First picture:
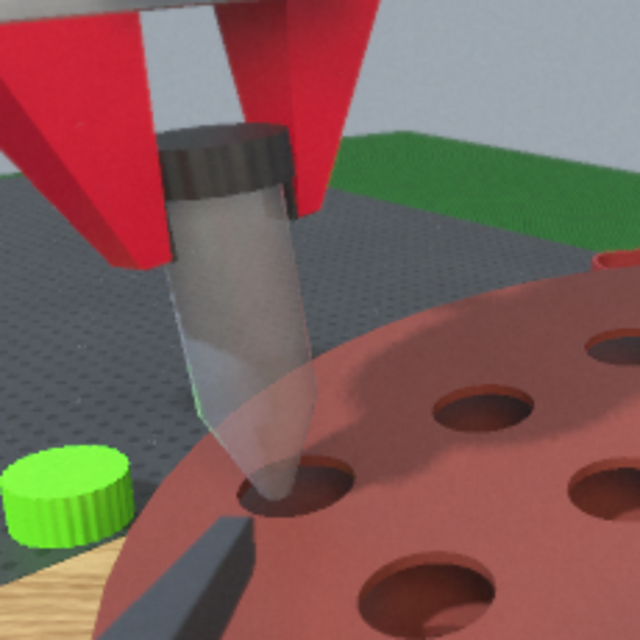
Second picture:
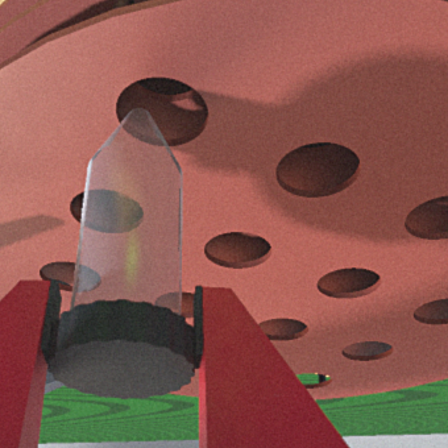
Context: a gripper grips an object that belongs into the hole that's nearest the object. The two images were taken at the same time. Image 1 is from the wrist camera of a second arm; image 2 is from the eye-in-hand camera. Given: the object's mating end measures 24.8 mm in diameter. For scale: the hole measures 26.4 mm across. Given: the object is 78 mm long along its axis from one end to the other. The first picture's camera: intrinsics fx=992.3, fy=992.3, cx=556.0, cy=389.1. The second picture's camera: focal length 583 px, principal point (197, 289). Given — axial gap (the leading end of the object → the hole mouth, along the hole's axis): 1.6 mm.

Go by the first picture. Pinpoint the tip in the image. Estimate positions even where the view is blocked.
(277, 492)
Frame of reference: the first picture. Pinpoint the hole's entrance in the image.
(296, 484)
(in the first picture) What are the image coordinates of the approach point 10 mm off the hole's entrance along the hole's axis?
(289, 446)
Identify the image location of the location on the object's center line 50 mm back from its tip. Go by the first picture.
(233, 275)
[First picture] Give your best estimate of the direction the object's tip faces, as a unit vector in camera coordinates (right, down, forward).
[0.06, 0.92, 0.40]
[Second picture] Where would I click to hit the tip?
(139, 116)
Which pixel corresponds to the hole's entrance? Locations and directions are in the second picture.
(162, 114)
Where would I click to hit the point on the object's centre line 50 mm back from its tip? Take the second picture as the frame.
(129, 263)
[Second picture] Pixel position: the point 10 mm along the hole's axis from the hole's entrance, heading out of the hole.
(159, 140)
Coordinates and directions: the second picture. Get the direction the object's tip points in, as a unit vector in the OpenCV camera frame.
[0.00, -0.85, 0.52]
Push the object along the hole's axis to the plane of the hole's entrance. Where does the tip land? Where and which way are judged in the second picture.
(140, 112)
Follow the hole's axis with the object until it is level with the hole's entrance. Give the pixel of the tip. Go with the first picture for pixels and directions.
(278, 498)
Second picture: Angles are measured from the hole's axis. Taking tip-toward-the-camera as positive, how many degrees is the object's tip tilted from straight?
-3 degrees
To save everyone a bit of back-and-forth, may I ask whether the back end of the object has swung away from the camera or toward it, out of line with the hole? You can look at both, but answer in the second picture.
Toward
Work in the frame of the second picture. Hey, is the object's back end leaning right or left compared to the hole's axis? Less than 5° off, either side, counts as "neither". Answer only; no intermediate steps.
neither
